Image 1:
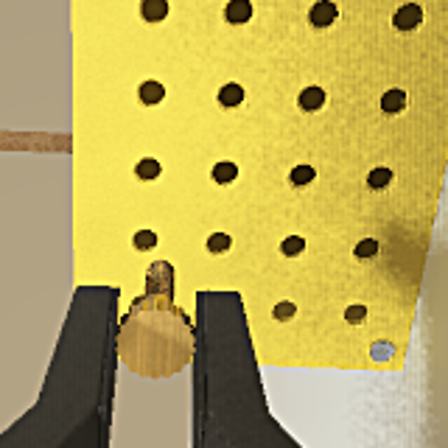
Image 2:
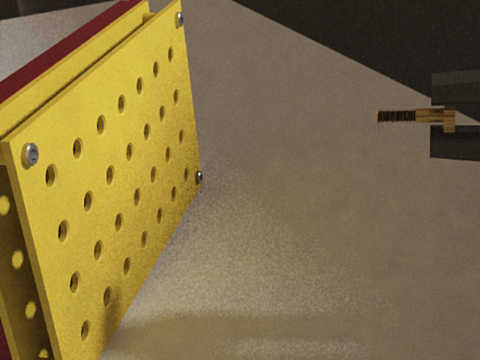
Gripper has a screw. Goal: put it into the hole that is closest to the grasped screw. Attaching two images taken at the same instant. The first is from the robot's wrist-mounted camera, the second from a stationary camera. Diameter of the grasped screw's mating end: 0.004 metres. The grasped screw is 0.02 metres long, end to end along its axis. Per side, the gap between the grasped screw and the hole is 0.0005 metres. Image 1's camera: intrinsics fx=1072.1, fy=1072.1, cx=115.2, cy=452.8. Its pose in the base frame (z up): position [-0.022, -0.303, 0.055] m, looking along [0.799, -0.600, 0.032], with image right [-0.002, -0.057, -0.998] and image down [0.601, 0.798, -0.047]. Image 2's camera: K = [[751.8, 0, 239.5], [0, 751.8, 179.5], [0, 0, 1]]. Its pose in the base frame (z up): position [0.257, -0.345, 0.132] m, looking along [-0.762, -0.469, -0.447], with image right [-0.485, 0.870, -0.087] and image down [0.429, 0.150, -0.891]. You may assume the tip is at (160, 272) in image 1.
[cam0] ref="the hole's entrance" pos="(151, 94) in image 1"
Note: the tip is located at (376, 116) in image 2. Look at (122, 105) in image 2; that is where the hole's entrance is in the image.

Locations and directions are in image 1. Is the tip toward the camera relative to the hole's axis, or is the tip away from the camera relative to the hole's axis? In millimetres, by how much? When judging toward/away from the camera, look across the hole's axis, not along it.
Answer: toward, 0.6 mm
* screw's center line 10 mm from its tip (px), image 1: (158, 306)
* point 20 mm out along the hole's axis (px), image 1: (148, 133)
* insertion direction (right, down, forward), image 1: [0.05, -0.60, 0.80]
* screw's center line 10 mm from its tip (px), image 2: (415, 115)
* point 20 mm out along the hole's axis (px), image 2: (188, 105)
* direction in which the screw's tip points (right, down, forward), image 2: [-0.98, 0.00, 0.22]
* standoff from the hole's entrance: 72.2 mm
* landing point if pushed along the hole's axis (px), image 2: (124, 114)
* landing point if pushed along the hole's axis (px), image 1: (168, 92)
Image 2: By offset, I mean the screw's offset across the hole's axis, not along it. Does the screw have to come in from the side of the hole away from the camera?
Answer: Yes
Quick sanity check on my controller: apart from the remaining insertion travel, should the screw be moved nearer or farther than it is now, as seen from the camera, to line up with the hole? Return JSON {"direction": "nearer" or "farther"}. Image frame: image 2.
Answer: {"direction": "nearer"}
